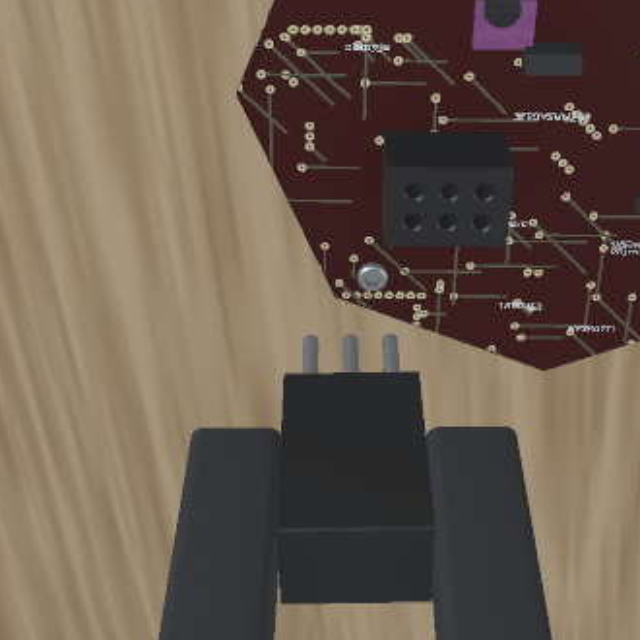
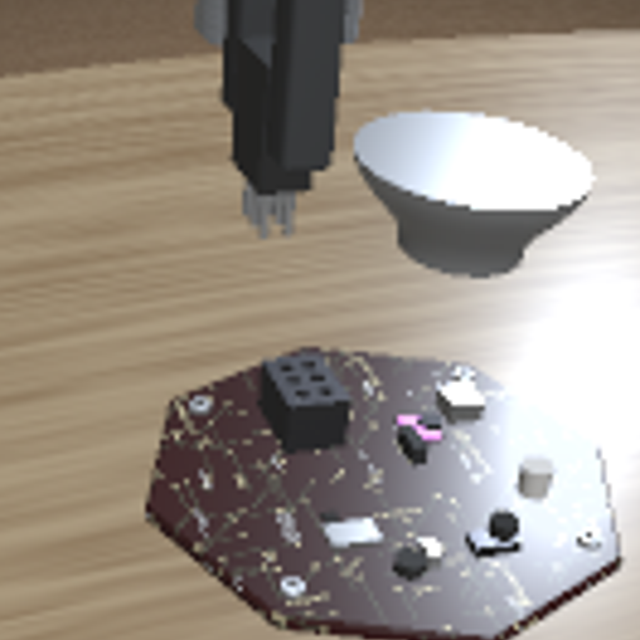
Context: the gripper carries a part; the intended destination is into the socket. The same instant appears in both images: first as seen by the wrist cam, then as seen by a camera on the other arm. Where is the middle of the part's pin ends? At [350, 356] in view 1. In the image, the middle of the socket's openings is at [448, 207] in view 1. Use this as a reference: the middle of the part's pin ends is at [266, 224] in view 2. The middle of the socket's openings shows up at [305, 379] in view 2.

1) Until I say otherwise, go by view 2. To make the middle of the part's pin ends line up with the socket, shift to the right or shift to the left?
right
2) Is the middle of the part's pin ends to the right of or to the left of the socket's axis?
left
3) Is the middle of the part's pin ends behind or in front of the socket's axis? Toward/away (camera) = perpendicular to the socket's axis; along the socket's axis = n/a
behind
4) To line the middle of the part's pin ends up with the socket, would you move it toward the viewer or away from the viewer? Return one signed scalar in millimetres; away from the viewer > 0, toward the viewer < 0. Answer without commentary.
-11.2
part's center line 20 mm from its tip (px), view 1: [353, 458]
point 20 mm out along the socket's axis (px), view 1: [458, 282]
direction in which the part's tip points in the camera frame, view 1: [-0.02, -0.55, 0.83]
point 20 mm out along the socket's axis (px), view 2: [314, 294]
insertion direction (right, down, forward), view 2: [-0.03, 0.78, 0.63]
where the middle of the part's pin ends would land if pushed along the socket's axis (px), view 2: [257, 346]
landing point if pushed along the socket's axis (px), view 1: [348, 240]
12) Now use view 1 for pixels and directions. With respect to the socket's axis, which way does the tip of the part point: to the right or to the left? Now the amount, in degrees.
0°
